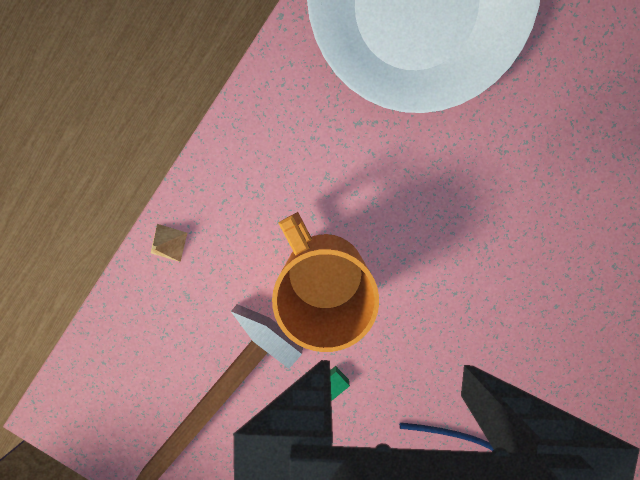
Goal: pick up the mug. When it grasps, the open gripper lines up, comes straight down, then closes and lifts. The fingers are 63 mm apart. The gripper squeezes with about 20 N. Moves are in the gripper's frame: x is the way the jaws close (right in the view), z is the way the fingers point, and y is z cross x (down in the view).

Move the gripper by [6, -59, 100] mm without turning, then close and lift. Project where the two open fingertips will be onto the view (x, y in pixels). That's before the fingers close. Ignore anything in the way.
[337, 229] and [419, 231]

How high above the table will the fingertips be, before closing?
63 mm

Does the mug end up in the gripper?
No.
